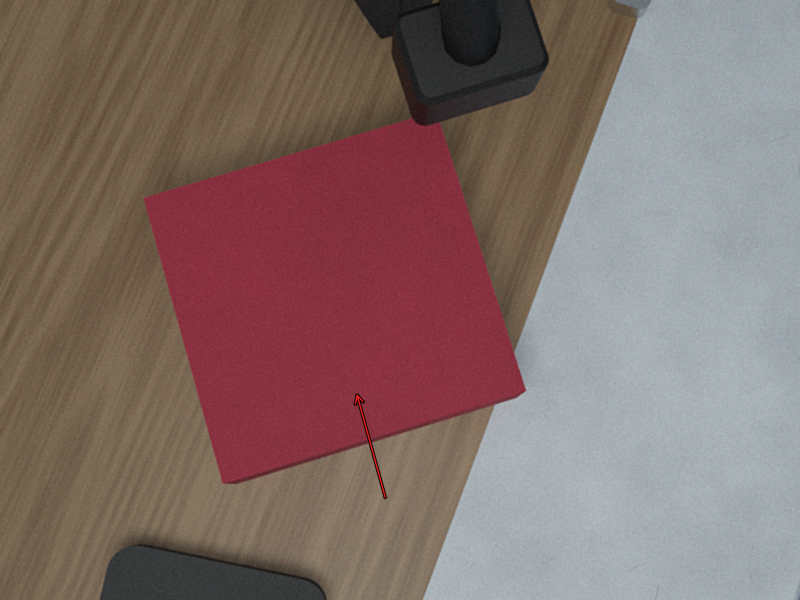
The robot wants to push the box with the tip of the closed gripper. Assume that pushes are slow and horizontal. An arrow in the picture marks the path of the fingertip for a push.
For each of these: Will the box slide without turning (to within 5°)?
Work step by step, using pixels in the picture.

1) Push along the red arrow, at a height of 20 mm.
Center of mass: (335, 300)
Path: (385, 497) to (357, 395)
Looking along the push, its line passes 1 mm left of the center of mass.
That leaves almost no lever to turn it.
Answer: Yes.
